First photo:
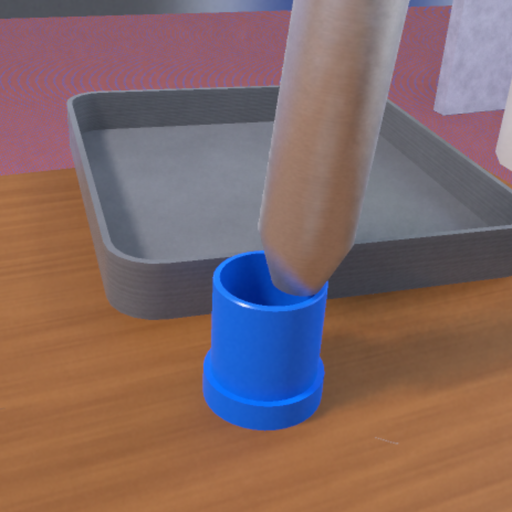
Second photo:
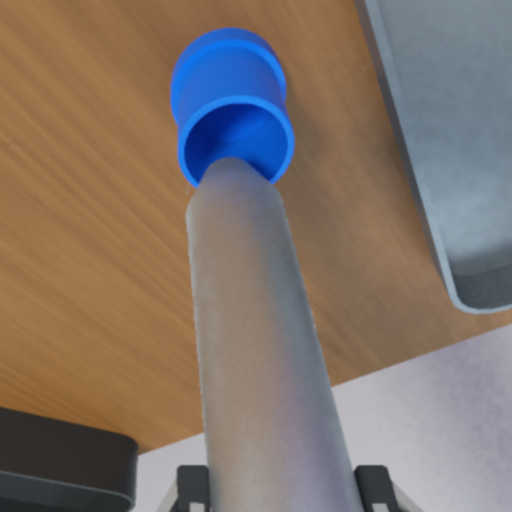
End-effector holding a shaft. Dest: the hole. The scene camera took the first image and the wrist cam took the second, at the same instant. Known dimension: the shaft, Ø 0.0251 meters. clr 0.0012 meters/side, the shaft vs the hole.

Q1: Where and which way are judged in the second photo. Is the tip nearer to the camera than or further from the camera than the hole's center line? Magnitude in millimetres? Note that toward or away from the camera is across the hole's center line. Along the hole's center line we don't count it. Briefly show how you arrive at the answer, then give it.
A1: The second photo: tip at [228, 177], hole at [235, 152]
The first photo: tip at [296, 282], hole at [270, 278]
Let g be the gap along the axis, d the offset away from the second photo's camera, and s the offset to the right in the second photo
s ≈ -2.8 mm
In the second photo it looks 6.2 mm out along the axis: 0.53 g + 0.85 d + 0.02 s = 6.2
In the first photo it looks -0.8 mm out along the axis: 0.86 g + 0.01 d + 0.52 s = -0.8
Solving: g = 0.7 mm, d = 6.9 mm
Answer: further, 6.9 mm

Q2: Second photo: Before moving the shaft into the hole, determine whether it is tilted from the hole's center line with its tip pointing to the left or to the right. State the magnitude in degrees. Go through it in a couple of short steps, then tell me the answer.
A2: Tip at [228, 177]
50 mm back along its center line: [252, 323]
If it were straight, that would be at [243, 312]
The difference has a component of 7.7 px to the right
At about 4.72 px/mm, that's 7.7 / 4.72 = 1.6 mm
Its tail end leans asin(1.6 / 50) = 2° that way, so its tip points to the left
Answer: left, 2°

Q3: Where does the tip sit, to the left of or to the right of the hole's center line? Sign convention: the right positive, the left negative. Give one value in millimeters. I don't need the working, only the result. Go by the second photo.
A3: -2.8

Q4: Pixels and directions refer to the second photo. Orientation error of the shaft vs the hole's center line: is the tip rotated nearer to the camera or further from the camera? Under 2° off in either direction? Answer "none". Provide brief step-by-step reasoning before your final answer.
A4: If it were straight, the shaft would be seen about 34° from end-on
It's seen about 39° from end-on
Its tail end leans 39 - 34 = 5° further from the camera, so its tip points nearer to the camera
Answer: nearer
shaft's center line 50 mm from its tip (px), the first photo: [331, 100]
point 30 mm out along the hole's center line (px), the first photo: [278, 175]
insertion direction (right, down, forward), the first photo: [-0.07, 0.86, 0.50]
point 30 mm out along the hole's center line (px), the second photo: [245, 223]
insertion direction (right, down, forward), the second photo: [0.01, -0.74, 0.68]
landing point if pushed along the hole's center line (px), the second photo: [227, 175]
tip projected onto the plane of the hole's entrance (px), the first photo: [296, 285]
